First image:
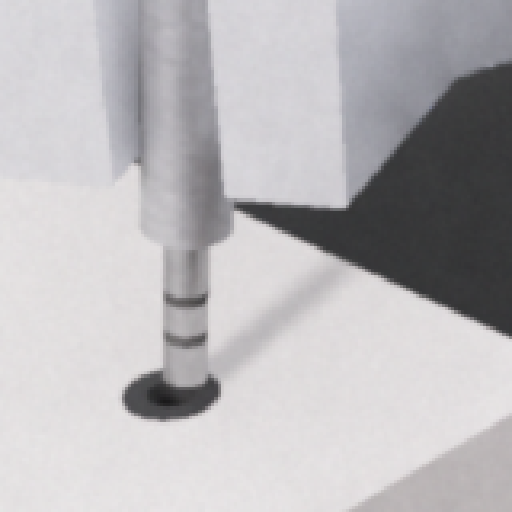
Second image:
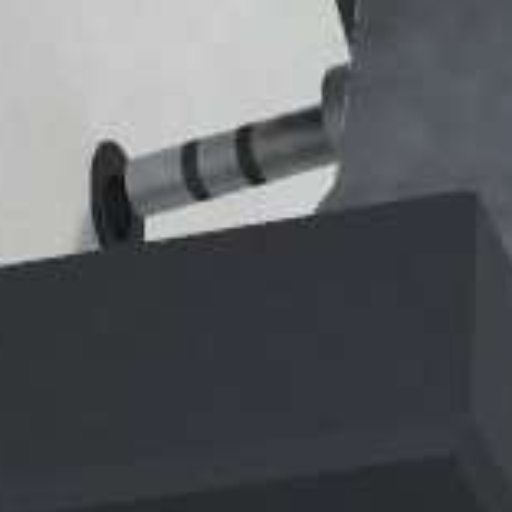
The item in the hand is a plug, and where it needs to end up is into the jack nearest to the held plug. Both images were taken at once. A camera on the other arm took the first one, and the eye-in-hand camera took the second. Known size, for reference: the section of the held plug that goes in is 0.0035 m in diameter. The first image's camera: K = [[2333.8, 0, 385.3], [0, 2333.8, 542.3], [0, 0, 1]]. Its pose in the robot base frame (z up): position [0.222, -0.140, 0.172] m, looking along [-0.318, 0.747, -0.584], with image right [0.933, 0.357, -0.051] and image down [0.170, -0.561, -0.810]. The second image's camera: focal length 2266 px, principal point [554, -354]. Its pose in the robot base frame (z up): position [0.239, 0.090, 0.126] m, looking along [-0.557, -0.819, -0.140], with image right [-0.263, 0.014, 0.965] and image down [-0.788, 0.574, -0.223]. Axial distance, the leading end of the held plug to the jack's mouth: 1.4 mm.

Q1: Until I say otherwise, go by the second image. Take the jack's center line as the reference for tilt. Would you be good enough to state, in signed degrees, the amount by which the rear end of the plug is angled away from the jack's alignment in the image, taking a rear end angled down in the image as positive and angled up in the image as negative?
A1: -4°

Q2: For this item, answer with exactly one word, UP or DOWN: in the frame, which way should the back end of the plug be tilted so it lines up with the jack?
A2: DOWN

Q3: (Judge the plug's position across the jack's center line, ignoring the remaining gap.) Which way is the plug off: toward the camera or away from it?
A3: Toward the camera, 1.0 mm.

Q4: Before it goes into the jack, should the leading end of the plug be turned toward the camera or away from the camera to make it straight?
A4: toward
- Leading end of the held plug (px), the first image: [185, 380]
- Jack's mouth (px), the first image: [171, 394]
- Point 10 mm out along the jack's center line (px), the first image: [157, 284]
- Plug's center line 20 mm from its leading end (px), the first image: [187, 154]
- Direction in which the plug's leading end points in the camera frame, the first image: [-0.06, 0.79, 0.61]
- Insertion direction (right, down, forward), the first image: [0.05, 0.81, 0.58]
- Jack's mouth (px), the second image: [117, 208]
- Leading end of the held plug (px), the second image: [131, 190]
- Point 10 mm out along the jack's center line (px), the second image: [277, 175]
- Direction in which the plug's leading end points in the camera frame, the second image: [-0.93, 0.31, 0.21]
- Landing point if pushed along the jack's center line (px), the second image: [108, 194]
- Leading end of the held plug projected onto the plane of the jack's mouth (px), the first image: [186, 396]

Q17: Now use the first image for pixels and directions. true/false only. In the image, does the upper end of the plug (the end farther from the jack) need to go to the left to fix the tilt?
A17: true
